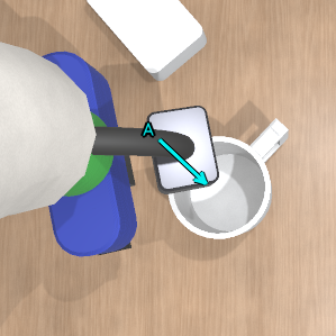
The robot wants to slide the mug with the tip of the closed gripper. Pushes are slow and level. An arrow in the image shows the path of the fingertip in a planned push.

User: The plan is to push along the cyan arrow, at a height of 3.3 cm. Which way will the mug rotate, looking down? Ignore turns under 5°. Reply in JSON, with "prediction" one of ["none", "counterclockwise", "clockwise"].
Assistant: {"prediction": "counterclockwise"}
